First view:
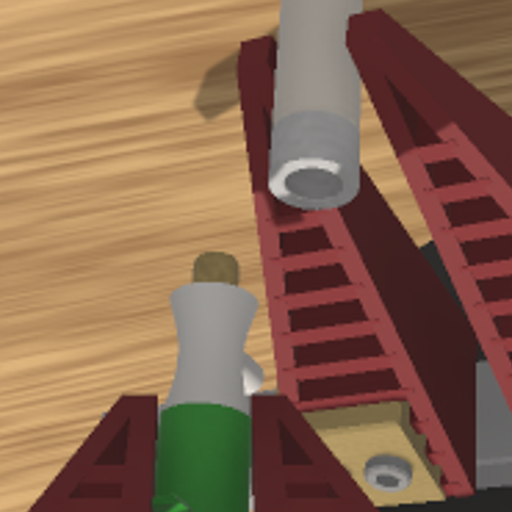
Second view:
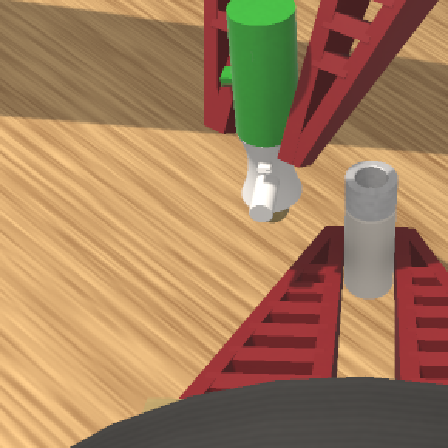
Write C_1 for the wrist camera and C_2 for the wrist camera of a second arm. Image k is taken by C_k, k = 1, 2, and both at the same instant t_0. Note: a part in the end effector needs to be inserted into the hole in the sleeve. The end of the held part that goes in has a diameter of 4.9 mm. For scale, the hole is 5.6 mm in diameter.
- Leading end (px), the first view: [216, 261]
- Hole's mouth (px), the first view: [313, 184]
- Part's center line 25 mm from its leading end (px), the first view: [200, 500]
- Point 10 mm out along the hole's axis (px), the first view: [309, 275]
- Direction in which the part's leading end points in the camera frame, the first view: [0.07, -0.77, 0.63]
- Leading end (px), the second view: [273, 212]
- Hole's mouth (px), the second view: [371, 177]
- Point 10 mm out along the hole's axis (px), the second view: [372, 128]
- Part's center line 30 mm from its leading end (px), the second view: [263, 54]
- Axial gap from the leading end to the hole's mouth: 0.0 cm
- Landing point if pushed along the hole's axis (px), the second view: [273, 214]
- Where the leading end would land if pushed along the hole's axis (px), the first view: [217, 258]

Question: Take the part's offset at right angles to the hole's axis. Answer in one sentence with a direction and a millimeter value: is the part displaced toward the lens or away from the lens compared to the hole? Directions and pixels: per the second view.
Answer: It is displaced 8 mm toward the lens.

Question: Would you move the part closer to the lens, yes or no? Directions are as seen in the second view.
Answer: No

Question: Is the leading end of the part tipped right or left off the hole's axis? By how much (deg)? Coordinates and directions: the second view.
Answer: Right, 0.6°

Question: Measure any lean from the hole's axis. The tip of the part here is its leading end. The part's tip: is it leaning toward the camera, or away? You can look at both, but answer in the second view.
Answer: away

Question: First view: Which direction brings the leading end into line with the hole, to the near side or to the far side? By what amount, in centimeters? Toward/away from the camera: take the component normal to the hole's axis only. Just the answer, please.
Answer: Near side, 1.5 cm
